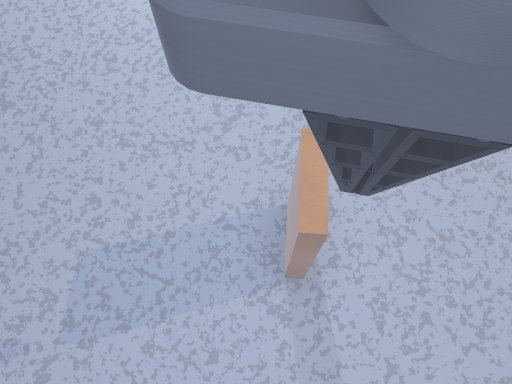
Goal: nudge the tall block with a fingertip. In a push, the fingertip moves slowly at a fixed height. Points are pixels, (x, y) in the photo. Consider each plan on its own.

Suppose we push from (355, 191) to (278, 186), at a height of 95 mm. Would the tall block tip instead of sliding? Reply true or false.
true

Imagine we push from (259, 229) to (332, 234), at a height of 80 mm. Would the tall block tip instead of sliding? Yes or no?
Yes
